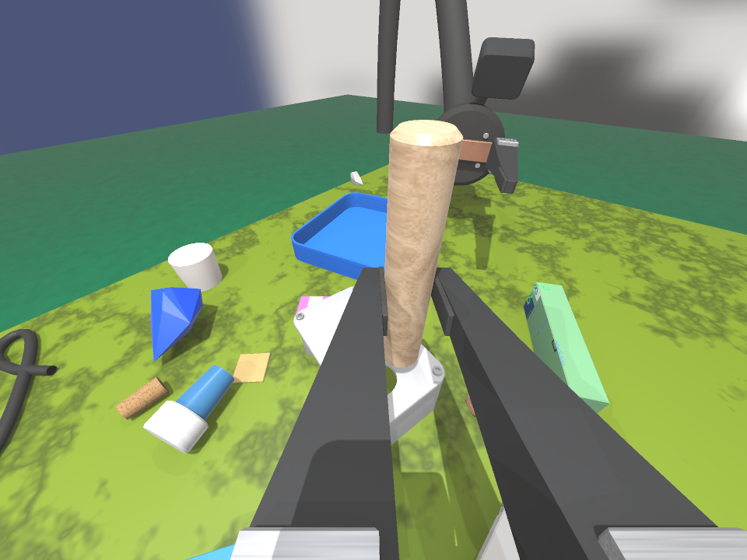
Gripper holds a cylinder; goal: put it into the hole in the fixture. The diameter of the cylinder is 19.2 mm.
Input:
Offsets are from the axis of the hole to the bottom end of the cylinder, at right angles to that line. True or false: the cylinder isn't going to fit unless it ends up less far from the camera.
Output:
True
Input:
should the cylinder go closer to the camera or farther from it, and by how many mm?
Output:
closer to the camera, 11.3 mm
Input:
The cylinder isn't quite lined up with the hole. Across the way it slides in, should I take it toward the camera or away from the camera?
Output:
toward
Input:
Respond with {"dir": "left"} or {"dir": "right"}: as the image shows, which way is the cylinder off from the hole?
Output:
{"dir": "right"}
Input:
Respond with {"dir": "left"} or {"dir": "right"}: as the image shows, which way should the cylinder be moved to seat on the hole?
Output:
{"dir": "left"}
